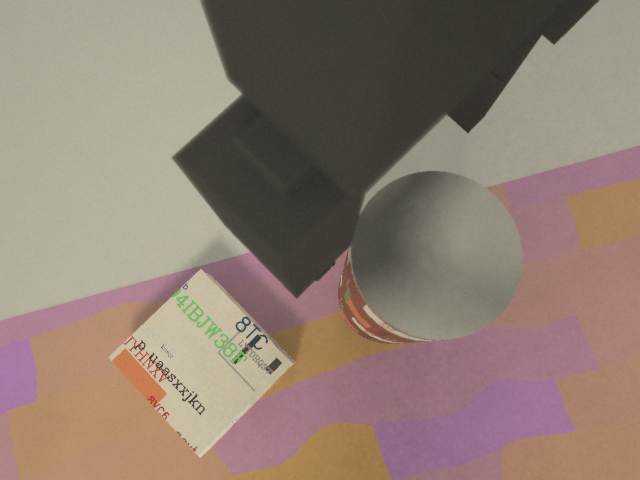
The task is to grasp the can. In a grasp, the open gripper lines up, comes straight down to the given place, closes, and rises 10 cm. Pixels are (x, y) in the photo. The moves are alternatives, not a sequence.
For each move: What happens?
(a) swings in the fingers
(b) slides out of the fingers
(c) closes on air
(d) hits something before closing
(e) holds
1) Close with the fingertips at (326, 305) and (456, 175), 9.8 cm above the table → e
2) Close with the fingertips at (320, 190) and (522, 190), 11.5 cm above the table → b
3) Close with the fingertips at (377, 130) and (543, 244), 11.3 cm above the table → b
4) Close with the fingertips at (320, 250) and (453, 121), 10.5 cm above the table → b
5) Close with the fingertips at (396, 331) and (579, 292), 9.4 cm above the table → d
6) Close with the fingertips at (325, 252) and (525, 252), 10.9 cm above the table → e
